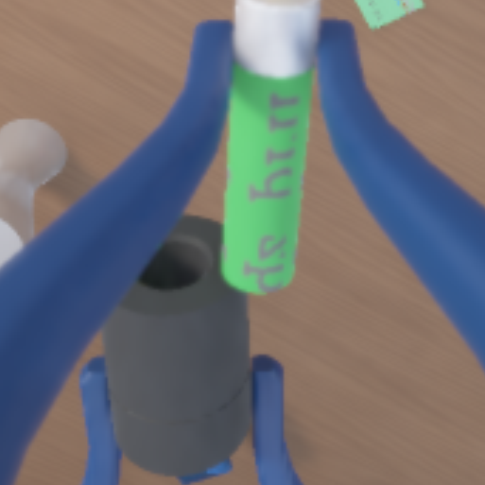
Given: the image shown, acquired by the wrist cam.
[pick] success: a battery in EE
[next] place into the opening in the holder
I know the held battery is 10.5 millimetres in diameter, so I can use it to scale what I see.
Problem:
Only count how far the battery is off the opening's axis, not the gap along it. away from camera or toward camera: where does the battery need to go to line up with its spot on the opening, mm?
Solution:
away from camera, 4 mm
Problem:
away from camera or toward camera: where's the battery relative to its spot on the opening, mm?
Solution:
toward camera, 4 mm
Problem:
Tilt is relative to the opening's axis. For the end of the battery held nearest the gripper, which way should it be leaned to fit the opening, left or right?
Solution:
left
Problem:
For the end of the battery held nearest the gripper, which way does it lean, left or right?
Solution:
right
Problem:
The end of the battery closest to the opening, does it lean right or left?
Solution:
It leans left.
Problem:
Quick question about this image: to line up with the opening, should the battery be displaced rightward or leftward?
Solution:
It should be displaced leftward.
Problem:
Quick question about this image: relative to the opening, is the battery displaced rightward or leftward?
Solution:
It's displaced rightward.
